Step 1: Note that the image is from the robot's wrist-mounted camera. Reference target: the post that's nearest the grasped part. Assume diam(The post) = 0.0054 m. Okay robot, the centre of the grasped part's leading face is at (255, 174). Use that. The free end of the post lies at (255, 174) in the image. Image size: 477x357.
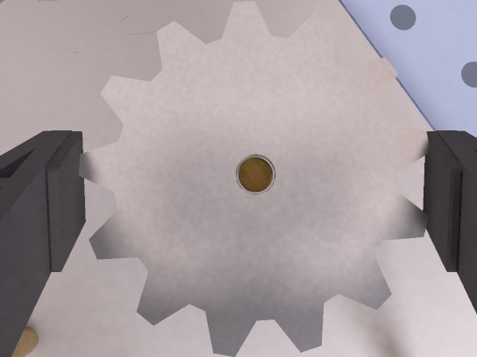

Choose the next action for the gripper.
It's lined up and straight, so slide it straight on.
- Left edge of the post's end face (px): (238, 174)
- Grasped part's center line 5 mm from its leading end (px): (255, 174)
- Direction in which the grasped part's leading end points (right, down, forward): [0.00, 0.15, 0.99]
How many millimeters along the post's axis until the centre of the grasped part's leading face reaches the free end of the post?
Hard to tell from nearly end-on: roughly 0 to 9 mm. A side view would settle it.
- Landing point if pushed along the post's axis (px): (255, 174)
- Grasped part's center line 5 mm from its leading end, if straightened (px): (255, 174)
